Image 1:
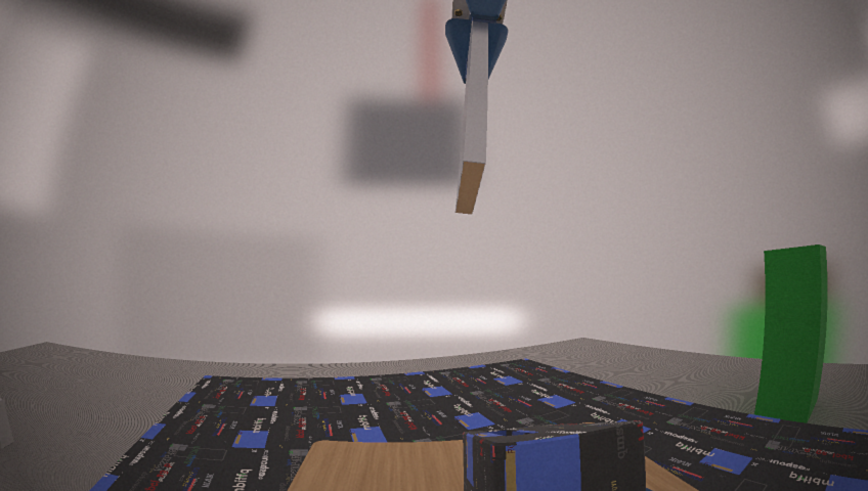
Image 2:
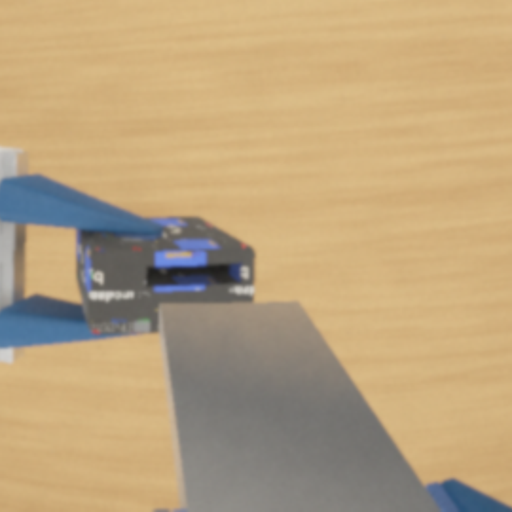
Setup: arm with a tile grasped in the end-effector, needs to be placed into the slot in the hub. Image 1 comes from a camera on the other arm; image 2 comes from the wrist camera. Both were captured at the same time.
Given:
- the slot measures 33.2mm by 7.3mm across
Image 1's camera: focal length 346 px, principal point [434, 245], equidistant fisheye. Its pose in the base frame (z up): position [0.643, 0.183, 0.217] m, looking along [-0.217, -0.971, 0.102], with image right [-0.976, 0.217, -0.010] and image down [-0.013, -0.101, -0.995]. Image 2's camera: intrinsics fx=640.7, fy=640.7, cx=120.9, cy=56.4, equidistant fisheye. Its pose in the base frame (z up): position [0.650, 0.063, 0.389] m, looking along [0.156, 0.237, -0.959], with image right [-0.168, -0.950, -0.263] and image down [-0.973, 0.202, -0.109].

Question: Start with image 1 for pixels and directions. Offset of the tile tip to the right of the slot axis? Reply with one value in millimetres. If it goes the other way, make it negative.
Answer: -5.9
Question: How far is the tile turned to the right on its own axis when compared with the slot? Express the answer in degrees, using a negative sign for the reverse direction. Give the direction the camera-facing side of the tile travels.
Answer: 0
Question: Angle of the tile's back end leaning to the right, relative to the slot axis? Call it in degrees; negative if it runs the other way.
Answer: +8
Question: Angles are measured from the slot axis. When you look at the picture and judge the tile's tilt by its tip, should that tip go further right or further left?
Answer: The tip should go further right.
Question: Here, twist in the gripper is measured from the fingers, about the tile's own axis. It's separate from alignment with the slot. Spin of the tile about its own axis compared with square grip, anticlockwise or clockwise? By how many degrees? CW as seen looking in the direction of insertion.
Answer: 0°
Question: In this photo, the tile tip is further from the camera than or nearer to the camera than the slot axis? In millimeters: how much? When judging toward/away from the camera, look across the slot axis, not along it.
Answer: 10.9 mm nearer
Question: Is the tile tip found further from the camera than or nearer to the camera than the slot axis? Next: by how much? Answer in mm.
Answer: 10.9 mm nearer
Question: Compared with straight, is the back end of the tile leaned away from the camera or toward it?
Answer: Toward the camera
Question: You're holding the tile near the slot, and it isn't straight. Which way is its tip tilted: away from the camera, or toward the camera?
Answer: away
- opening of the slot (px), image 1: [506, 432]
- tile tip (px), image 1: [468, 191]
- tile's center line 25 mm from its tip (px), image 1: [472, 130]
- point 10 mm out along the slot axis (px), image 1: [504, 396]
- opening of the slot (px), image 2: [194, 275]
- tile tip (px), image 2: [229, 314]
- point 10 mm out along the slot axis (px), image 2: [202, 282]
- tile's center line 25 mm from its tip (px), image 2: [248, 365]
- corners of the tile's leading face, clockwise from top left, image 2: [159, 303], [298, 300], [295, 324], [158, 327]
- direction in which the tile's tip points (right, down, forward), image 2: [0.01, -0.01, 1.00]
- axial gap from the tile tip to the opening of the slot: 70.8 mm
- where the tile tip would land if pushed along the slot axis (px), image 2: [167, 254]
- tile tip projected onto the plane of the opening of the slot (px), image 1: [483, 435]
